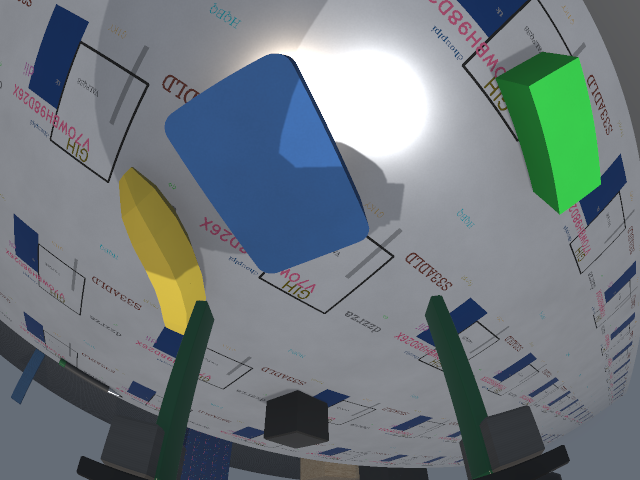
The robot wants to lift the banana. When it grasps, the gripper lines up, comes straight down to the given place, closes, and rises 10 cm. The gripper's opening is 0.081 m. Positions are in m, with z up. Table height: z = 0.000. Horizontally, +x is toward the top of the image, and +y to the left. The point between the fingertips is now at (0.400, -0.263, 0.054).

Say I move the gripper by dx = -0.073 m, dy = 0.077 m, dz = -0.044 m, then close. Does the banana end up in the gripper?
No
